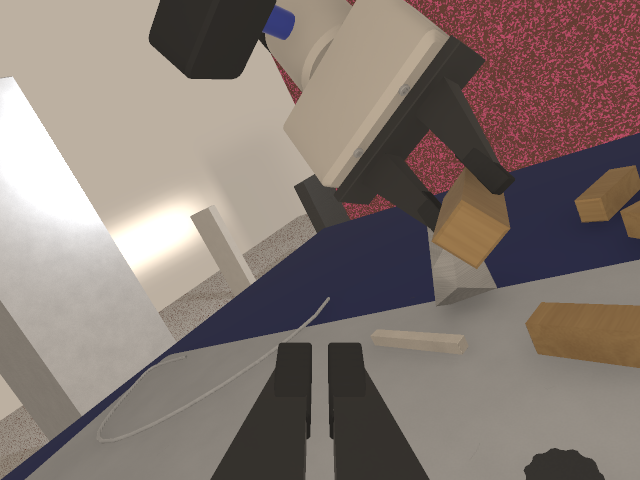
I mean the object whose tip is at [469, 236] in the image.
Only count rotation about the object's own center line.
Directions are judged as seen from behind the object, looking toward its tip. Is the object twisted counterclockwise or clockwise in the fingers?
clockwise
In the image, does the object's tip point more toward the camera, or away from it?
toward
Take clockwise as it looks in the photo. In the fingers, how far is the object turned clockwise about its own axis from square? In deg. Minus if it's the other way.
-7.9
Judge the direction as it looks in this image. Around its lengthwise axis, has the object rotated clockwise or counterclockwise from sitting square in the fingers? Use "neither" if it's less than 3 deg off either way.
counterclockwise
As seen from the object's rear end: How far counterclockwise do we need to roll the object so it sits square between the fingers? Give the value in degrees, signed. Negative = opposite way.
+7.9
